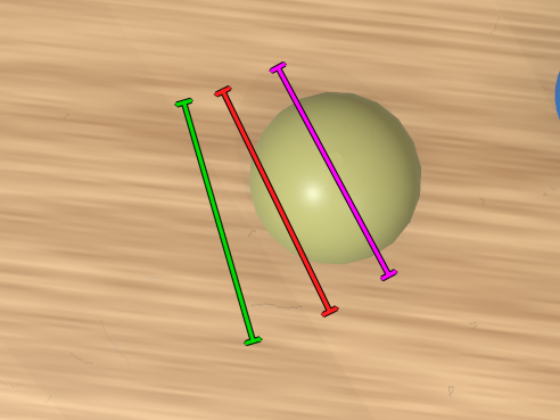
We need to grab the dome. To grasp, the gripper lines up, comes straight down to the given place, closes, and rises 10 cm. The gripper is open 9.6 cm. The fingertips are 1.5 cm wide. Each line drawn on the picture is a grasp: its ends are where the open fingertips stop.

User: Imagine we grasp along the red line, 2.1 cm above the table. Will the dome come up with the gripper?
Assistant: No.
